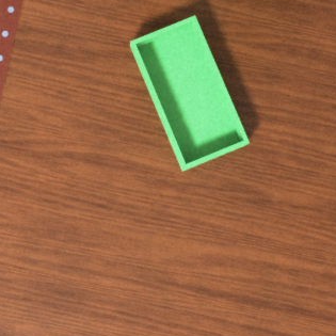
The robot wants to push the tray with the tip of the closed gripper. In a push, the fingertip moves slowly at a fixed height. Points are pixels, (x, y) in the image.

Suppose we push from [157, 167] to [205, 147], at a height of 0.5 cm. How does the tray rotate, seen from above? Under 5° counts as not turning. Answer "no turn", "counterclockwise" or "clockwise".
counterclockwise
